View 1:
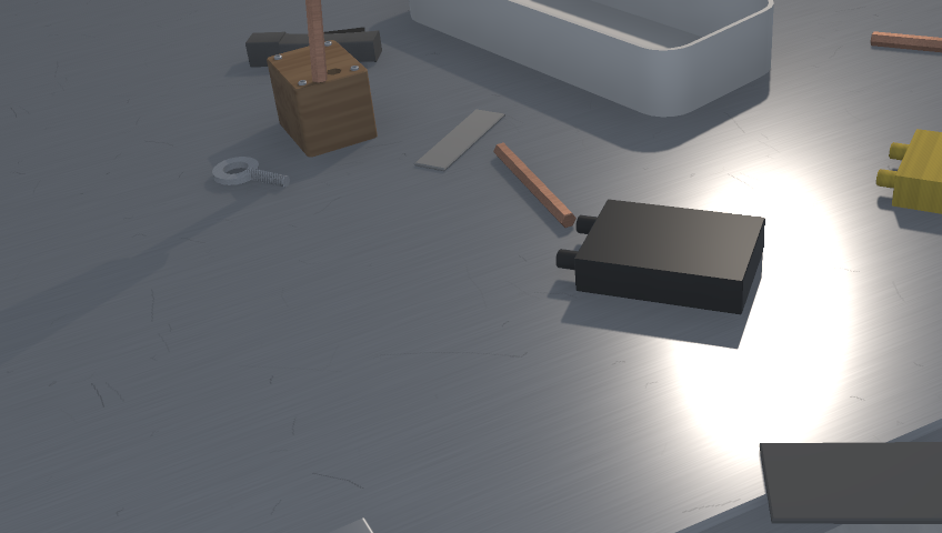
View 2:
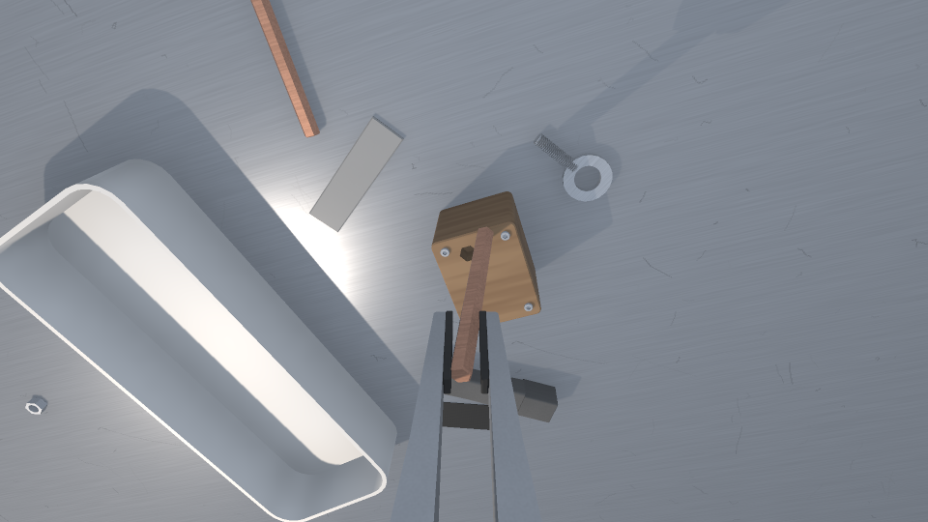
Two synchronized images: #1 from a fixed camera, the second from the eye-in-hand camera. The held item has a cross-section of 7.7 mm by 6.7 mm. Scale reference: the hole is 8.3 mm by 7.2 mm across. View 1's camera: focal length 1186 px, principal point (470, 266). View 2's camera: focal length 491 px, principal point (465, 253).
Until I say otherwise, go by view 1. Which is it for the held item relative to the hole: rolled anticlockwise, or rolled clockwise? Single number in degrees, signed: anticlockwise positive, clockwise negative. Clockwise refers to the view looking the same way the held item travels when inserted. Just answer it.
-1

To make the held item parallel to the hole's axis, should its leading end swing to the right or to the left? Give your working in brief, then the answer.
Leading end at (319, 80)
30 mm back along its center line: (314, 20)
If it were straight, that would be at (309, 23)
The difference has a component of 5.7 px to the right
At about 2.09 px/mm, that's 5.7 / 2.09 = 2.7 mm
Its back end leans asin(2.7 / 30) = 5° that way, so its leading end points to the left
Final answer: Right

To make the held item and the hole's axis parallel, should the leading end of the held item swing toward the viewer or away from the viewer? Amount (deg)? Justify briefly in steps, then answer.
If it were straight, the held item would be seen about 66° from end-on
It's seen about 76° from end-on
Its back end leans 76 - 66 = 10° away from the viewer, so its leading end points toward the viewer
Final answer: Away, 10°

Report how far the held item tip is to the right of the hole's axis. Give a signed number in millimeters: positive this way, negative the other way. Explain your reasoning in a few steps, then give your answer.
Leading end at (319, 80), hole at (333, 71)
Gap along the axis ≈ 0.7 mm
Pushed straight in, it lands at (320, 82)
Its miss has a component of 15.3 px to the left
Scale that way ≈ 2.02 px/mm
Offset = 15.3 / 2.02 = 7.6 mm
Final answer: -7.6

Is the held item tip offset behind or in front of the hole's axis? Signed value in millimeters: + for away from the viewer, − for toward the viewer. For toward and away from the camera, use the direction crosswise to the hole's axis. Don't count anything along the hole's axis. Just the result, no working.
-10.3

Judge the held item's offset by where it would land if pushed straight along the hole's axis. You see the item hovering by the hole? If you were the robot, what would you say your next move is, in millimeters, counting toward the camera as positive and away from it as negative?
-10.3 mm
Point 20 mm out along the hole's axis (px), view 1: (327, 34)
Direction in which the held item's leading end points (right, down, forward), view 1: [0.03, 0.92, 0.40]
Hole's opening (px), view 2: (468, 253)
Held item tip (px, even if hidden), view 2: (485, 233)
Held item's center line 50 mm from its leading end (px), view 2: (471, 313)
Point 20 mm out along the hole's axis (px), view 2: (466, 276)
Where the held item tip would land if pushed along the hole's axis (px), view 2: (485, 232)
